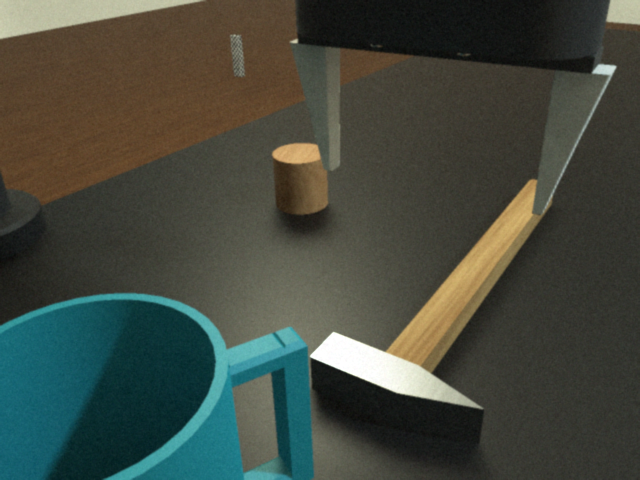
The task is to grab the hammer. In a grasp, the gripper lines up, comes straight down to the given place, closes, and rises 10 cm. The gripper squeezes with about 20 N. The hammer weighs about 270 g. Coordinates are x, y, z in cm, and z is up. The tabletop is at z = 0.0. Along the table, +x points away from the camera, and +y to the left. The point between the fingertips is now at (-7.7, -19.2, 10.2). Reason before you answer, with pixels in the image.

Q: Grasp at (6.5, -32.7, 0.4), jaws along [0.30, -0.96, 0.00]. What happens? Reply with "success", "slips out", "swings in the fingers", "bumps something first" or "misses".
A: Open fingertips: (520, 235) and (629, 214)
Their height above the table: 0.4 cm
Way in: a finger hits the hammer at (519, 217).
Answer: bumps something first
